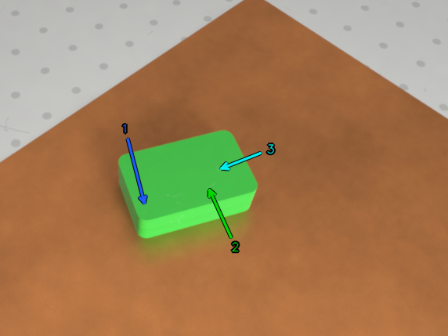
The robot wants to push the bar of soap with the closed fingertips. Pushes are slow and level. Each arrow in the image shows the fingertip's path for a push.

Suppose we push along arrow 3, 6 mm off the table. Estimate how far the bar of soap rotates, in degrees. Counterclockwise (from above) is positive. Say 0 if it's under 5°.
0

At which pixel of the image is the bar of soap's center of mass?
[185, 183]

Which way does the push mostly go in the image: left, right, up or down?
left
